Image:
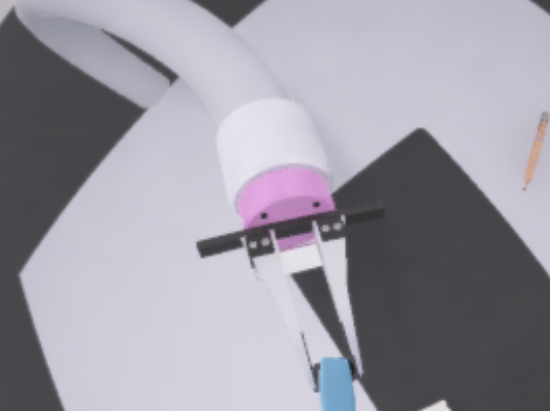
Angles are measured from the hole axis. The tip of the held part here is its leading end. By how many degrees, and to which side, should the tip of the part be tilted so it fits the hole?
4° to the left
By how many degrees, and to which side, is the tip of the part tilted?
4° to the right
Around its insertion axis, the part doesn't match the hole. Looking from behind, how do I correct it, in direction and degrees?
Counter-clockwise by 18°
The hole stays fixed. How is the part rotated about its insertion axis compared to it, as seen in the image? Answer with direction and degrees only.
clockwise 18 degrees
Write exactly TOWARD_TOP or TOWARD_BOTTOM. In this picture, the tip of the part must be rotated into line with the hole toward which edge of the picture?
TOWARD_BOTTOM
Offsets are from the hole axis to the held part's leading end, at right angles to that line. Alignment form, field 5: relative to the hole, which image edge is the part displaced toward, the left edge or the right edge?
Left edge
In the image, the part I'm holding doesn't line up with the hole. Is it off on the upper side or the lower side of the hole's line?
upper
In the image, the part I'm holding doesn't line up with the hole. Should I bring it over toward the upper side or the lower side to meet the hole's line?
lower
